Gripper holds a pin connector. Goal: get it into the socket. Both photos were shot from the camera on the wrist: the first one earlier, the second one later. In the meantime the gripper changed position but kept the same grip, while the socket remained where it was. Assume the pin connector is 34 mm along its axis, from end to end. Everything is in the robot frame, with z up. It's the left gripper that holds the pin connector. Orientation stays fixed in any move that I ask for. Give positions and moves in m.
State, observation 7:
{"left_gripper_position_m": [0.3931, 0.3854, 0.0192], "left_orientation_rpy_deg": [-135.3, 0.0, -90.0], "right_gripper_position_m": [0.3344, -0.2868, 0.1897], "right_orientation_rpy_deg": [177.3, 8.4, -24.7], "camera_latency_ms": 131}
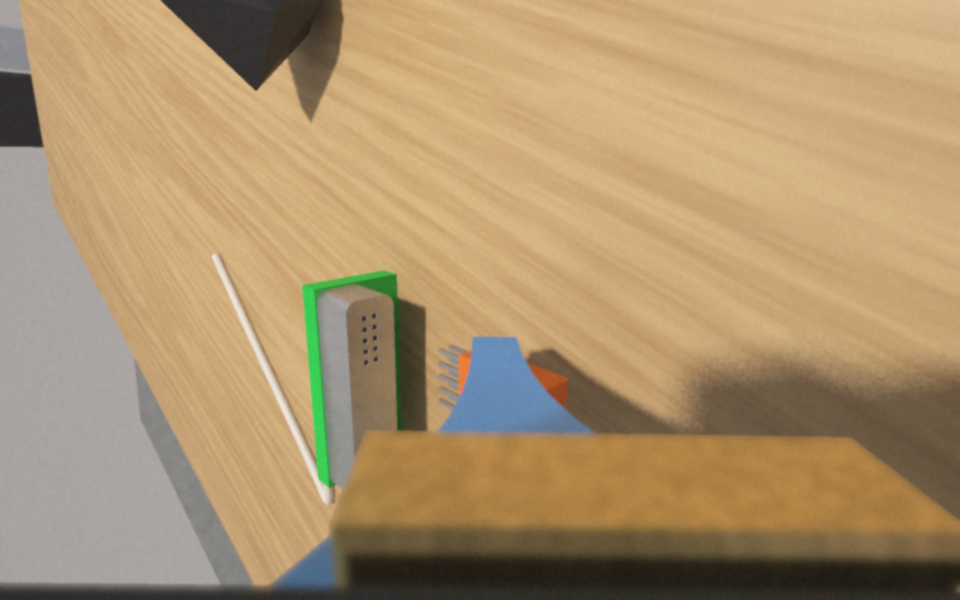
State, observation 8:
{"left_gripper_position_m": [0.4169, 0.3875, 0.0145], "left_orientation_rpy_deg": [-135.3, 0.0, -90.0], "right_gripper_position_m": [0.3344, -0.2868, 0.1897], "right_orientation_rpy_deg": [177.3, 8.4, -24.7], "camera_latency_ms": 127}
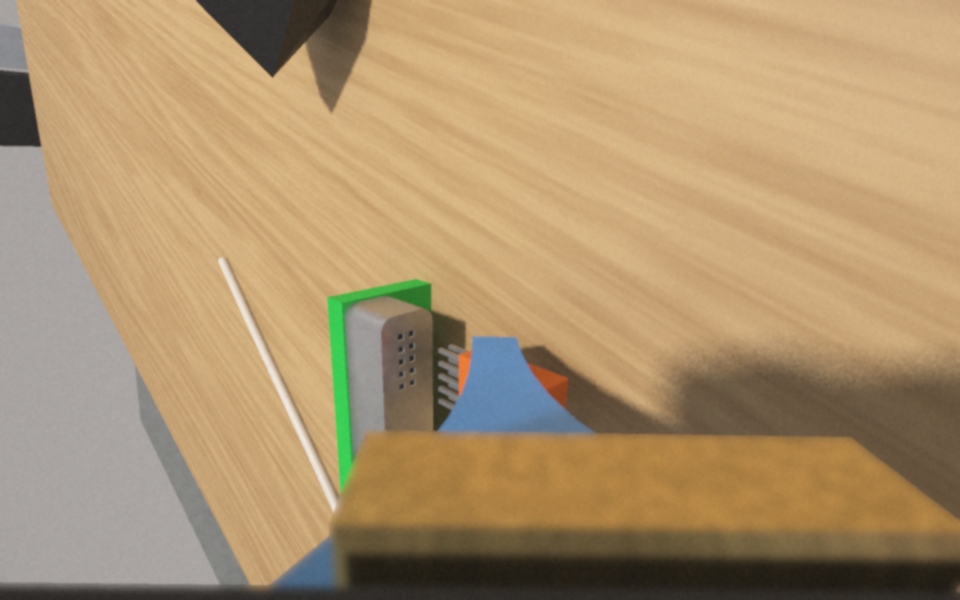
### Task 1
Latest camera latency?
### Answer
127 ms
